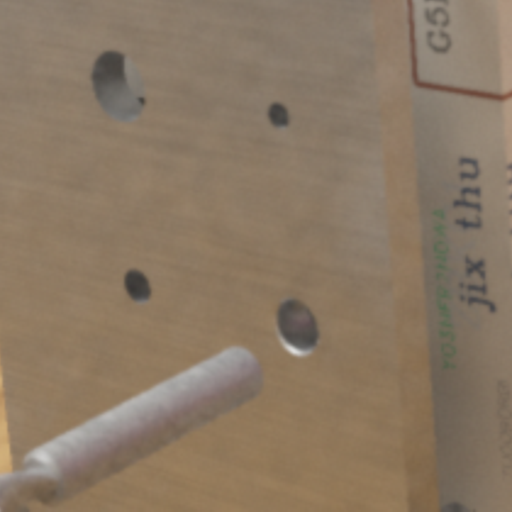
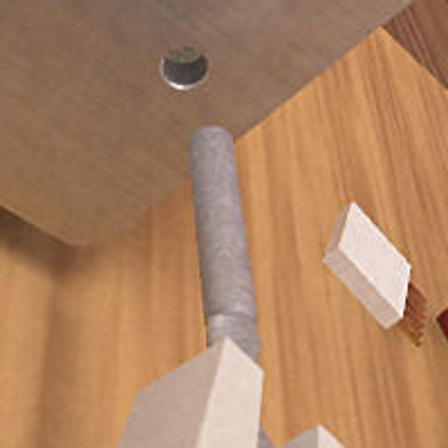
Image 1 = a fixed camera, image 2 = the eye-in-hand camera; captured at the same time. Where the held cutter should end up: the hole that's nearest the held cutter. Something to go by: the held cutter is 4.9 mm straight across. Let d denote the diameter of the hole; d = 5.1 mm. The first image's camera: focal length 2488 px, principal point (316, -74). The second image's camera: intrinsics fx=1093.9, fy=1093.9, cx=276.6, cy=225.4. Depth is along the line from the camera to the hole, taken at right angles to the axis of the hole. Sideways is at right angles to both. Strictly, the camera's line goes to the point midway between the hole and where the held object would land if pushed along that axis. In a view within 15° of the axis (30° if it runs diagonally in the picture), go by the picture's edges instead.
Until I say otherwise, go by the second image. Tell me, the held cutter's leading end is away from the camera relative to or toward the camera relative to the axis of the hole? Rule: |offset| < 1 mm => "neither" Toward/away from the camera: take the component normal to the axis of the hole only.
Away
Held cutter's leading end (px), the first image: (246, 371)
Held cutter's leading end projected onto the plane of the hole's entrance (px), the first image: (320, 331)
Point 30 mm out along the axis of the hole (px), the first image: (65, 446)
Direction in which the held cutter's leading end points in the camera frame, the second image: [-0.12, -0.70, 0.70]
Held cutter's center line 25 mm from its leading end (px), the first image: (46, 477)
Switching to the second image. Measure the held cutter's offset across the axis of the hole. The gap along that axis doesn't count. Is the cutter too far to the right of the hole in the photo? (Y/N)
Y
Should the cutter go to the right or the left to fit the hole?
It should go to the left.
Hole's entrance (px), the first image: (295, 326)
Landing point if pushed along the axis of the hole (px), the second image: (203, 82)
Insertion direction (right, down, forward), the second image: [-0.11, -0.70, 0.71]
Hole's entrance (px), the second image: (184, 68)
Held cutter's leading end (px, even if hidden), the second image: (209, 140)
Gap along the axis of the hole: 10.3 mm
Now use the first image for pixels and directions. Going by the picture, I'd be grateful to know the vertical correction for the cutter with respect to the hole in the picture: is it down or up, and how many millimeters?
Up, 1.5 mm
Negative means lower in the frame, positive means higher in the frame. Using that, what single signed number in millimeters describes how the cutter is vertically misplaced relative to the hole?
-1.5 mm
